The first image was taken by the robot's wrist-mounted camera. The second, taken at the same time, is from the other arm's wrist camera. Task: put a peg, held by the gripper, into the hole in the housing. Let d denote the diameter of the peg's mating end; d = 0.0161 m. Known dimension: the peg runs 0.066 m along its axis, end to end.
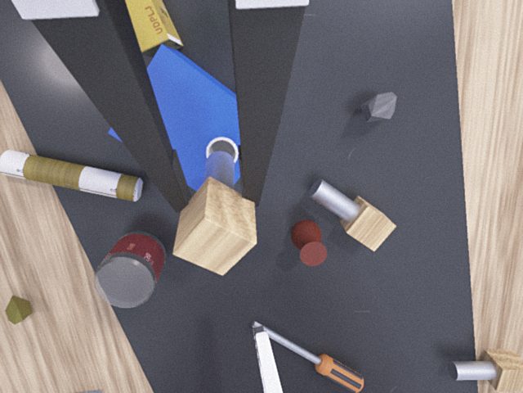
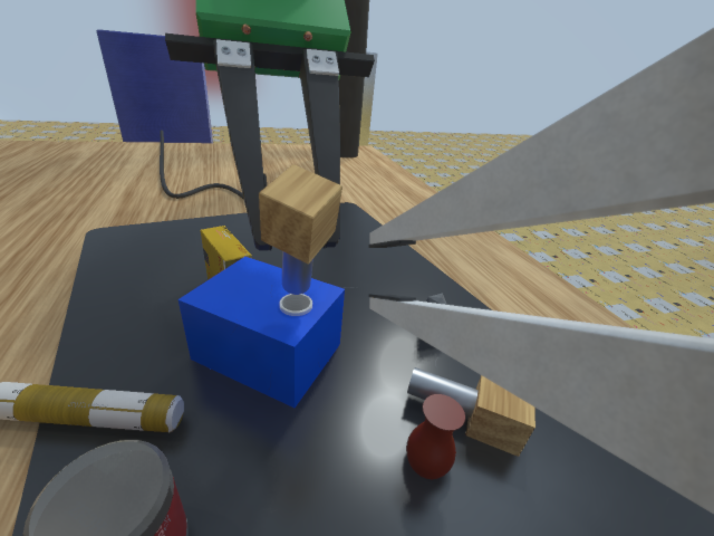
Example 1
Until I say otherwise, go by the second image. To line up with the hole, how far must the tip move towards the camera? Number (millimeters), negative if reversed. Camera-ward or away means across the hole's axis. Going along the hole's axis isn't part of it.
-2
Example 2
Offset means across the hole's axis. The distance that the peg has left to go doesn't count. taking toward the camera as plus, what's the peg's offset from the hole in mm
+2 mm
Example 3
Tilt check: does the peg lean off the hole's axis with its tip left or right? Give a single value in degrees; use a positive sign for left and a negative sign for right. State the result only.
+2
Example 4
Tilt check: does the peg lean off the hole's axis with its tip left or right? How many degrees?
Left, 2 degrees
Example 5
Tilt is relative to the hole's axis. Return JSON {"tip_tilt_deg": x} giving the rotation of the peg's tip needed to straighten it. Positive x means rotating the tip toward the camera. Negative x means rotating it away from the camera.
{"tip_tilt_deg": 19}
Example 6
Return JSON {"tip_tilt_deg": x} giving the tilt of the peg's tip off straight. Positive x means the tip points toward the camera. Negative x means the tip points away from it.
{"tip_tilt_deg": -19}
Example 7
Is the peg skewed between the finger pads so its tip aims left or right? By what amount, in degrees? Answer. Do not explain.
Right, 1 degree
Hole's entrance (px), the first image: [222, 153]
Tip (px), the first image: [220, 163]
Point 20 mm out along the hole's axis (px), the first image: [219, 161]
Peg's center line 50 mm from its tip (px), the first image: [216, 223]
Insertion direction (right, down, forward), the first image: [-0.05, -0.32, 0.94]
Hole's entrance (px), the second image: [296, 302]
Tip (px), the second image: [296, 283]
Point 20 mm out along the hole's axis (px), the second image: [296, 273]
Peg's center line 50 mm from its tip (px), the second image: [300, 217]
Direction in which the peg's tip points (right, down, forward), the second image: [-0.15, 0.62, 0.77]
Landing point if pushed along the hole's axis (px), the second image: [296, 304]
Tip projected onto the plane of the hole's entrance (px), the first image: [221, 157]
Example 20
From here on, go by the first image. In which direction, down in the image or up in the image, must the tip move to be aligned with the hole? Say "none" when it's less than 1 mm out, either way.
Up
